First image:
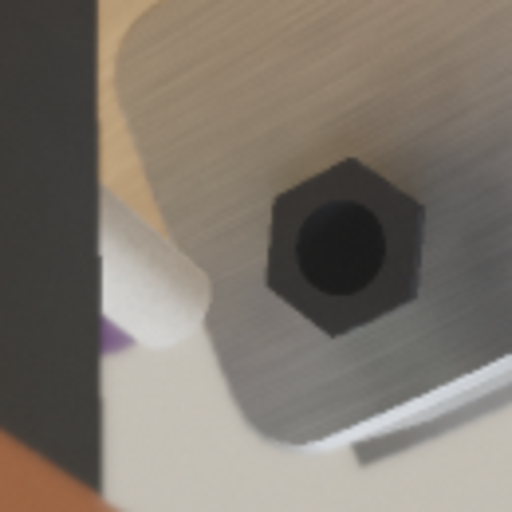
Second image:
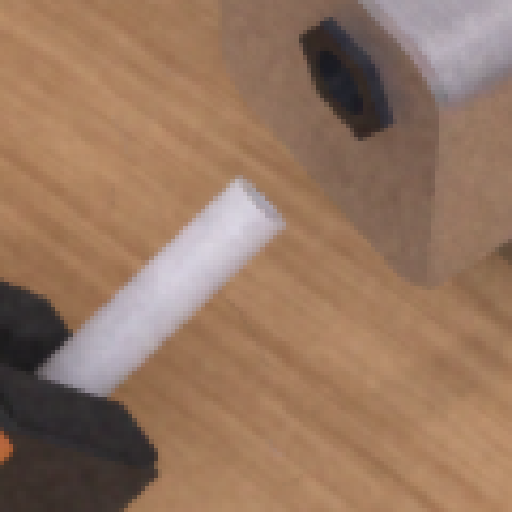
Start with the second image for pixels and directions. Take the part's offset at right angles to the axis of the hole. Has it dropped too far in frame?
Yes
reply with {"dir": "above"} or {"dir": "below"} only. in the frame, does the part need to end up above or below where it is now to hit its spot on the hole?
{"dir": "above"}
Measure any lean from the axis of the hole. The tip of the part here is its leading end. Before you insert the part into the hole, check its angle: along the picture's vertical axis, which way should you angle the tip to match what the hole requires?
Down
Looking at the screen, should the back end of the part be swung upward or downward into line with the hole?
upward
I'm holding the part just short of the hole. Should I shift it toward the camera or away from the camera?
I should shift it away from the camera.
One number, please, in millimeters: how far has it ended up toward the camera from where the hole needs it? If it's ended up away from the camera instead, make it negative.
+6.5 mm
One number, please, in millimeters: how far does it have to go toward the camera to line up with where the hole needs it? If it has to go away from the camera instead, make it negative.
-6.5 mm
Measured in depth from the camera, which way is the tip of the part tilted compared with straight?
Toward the camera
